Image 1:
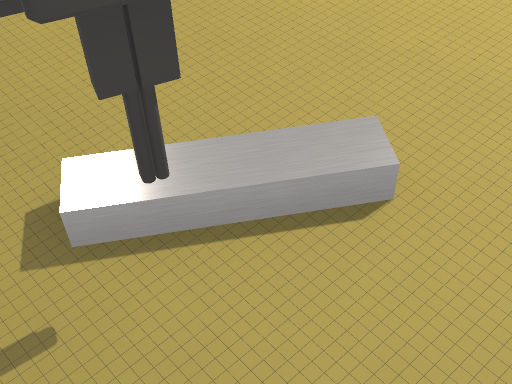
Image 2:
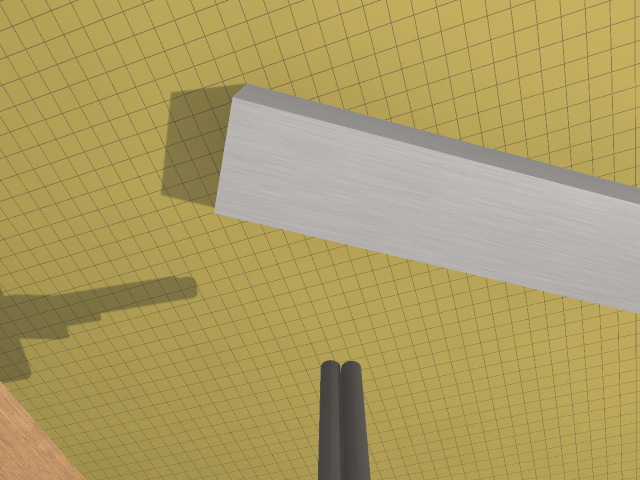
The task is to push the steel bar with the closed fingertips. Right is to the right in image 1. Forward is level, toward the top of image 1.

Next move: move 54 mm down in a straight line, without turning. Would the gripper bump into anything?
No
